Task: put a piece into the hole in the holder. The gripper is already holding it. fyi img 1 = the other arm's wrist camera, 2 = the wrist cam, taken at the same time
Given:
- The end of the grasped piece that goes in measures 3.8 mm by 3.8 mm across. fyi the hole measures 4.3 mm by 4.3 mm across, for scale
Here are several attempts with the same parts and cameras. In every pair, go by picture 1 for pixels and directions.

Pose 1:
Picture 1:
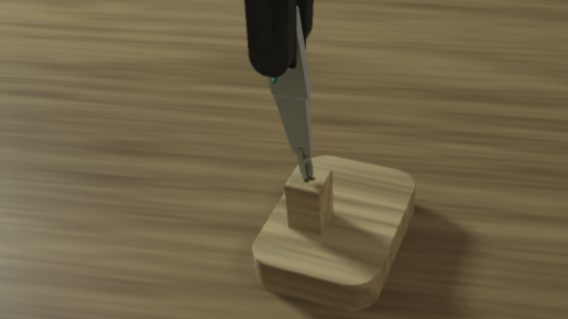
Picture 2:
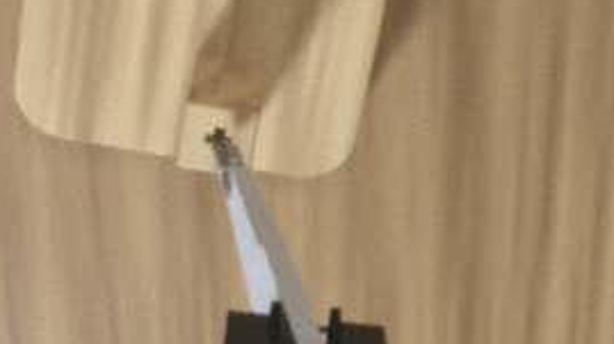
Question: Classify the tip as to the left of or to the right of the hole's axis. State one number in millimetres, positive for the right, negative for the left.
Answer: -0.2

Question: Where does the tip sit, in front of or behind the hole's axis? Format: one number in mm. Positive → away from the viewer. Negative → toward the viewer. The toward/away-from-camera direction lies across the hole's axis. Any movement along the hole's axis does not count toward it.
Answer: -1.0
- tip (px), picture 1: (307, 174)

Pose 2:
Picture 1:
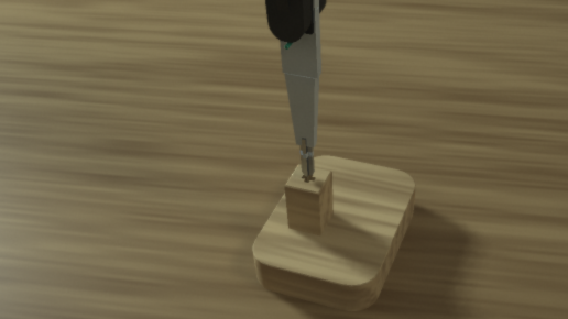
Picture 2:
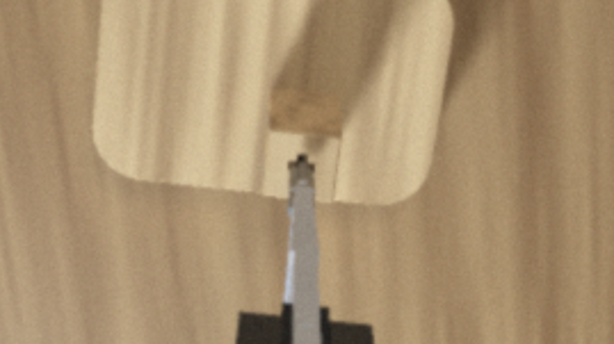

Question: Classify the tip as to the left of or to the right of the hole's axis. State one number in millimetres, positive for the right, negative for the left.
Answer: 0.0

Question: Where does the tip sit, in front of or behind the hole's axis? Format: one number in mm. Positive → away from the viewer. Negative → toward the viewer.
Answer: 0.0
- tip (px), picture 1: (308, 173)

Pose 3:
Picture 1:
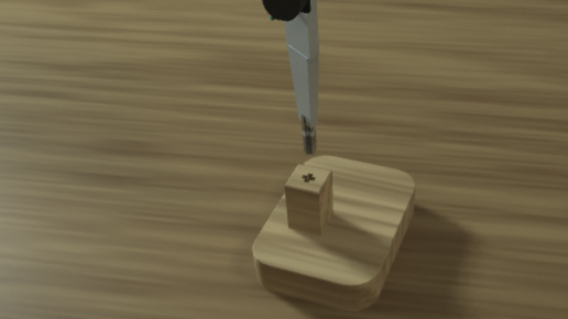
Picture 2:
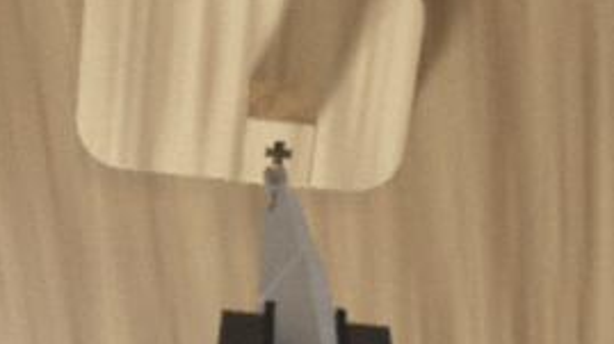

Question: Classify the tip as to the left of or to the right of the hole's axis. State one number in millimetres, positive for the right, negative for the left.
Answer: 1.1

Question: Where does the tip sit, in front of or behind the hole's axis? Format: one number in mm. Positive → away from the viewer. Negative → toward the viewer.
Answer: 0.2
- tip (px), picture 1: (310, 152)

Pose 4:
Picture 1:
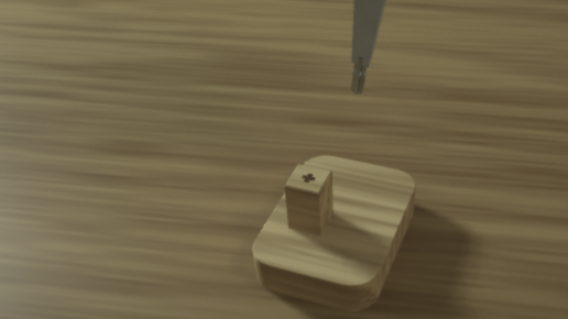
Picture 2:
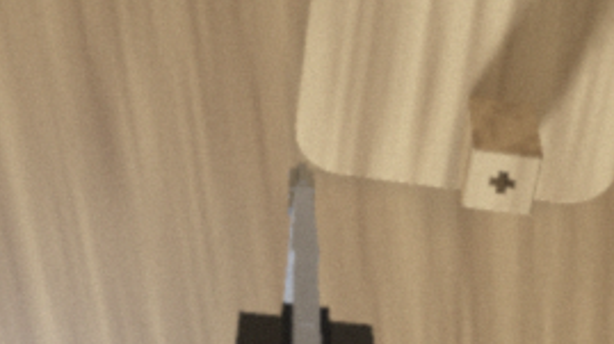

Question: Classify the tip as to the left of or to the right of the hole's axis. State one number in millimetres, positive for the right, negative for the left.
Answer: 16.0

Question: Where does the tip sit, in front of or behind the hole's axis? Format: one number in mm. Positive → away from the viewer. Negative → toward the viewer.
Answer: 28.7
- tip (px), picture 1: (356, 92)

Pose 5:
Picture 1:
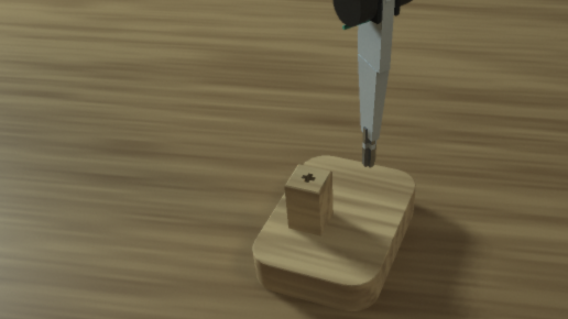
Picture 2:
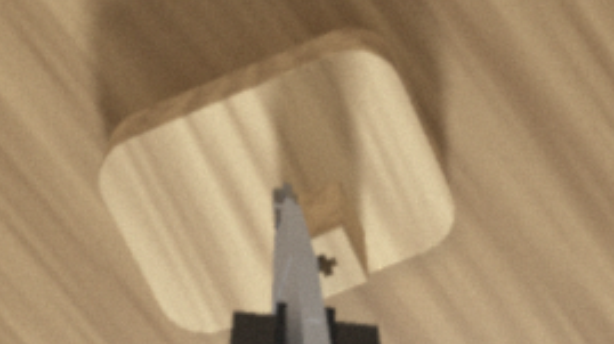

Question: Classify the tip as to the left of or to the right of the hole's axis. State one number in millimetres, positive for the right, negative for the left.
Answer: 17.9

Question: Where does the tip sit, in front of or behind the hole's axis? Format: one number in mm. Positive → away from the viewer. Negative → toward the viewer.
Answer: -8.4
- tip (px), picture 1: (368, 164)

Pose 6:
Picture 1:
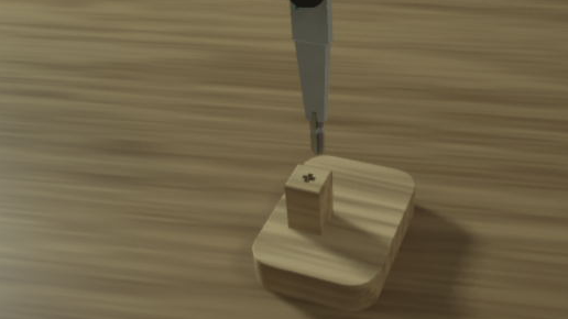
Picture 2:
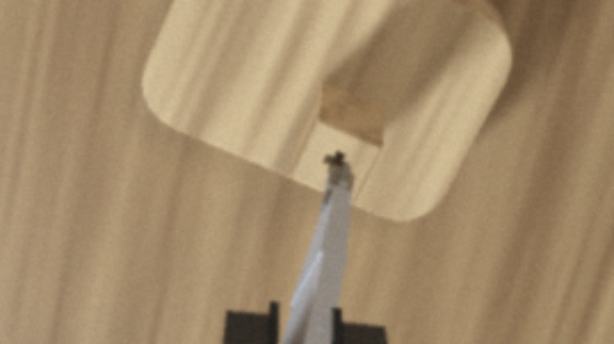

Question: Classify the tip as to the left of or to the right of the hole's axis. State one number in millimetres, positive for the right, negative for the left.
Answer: 3.3

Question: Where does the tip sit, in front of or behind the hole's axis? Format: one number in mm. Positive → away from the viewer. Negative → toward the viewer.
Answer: -1.2
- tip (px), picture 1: (318, 152)
